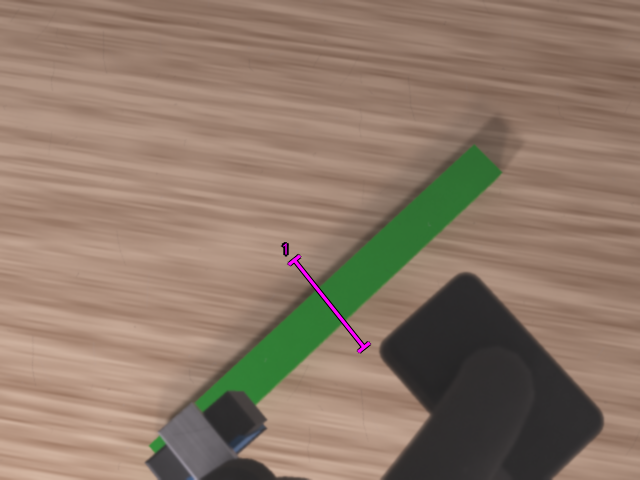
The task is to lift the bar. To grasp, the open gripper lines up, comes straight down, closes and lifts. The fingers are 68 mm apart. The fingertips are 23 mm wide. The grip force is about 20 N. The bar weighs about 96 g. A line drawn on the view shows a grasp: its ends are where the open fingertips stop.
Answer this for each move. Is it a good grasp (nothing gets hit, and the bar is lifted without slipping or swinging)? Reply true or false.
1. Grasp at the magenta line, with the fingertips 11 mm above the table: true
